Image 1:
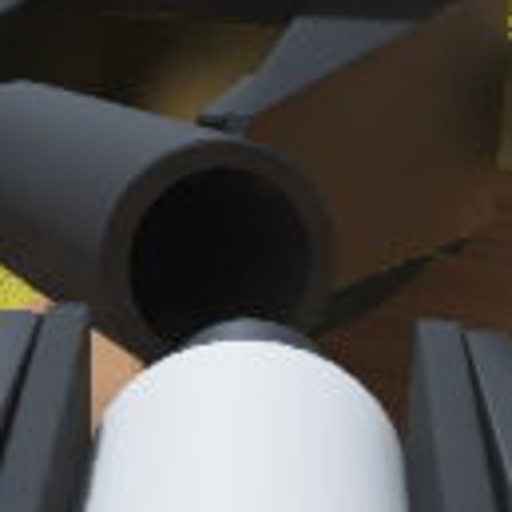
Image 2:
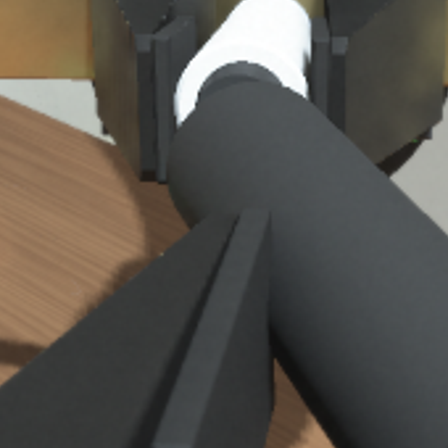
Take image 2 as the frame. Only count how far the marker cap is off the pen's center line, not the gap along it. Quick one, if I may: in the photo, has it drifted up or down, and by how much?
Down, 0.7 mm
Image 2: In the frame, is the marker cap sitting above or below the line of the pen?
Below
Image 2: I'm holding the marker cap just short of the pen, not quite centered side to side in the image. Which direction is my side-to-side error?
Rightward.
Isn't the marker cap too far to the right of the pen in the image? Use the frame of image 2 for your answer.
Yes
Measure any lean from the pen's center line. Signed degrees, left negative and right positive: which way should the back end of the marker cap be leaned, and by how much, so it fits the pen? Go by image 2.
-20°
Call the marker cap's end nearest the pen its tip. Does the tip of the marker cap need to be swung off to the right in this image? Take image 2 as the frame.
Yes.
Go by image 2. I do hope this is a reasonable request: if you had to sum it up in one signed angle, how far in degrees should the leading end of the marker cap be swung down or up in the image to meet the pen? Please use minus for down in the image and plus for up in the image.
-12°
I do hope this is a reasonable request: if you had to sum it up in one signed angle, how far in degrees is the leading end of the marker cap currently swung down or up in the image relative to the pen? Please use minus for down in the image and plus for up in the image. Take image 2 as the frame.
+12°
